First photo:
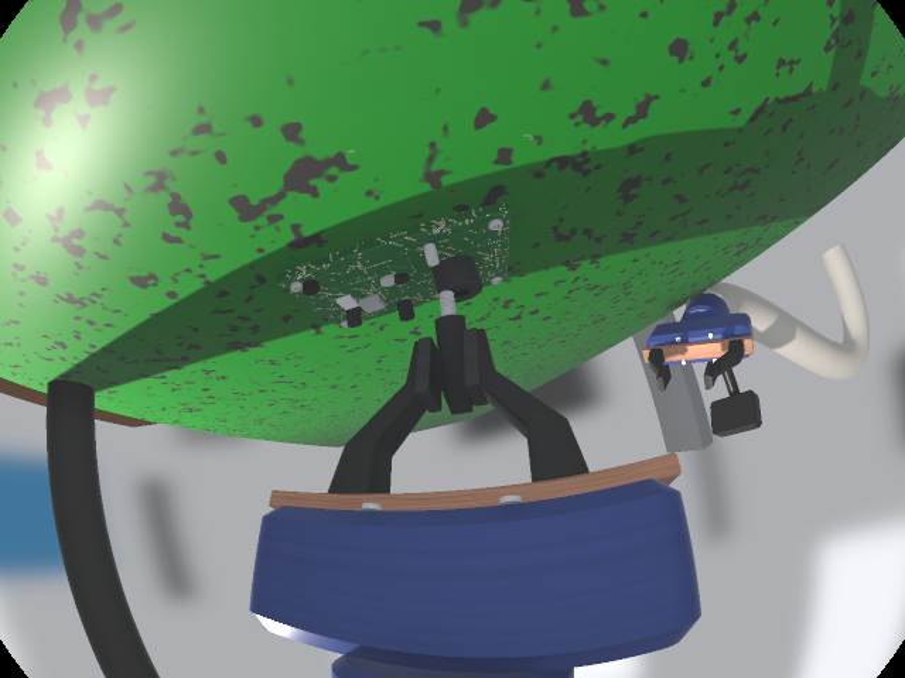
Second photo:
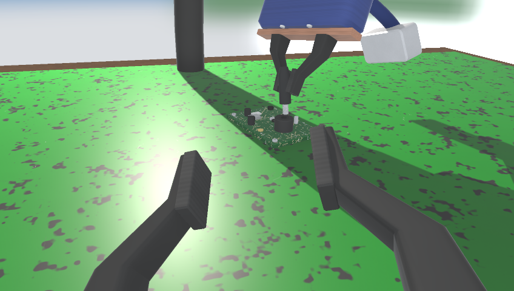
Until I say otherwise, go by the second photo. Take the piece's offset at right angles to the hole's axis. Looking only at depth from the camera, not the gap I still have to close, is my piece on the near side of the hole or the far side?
It's on the far side.

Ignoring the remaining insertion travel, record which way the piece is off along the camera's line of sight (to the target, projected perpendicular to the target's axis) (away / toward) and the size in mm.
Away, 7.9 mm

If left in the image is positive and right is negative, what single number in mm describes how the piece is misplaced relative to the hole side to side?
-1.3 mm

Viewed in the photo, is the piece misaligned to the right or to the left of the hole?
Right

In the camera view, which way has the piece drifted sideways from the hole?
To the right

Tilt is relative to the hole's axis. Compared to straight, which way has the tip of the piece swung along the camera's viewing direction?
Toward the camera

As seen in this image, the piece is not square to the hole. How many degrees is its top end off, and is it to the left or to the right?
5 degrees, to the left

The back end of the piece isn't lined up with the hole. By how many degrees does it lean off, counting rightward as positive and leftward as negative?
-5°
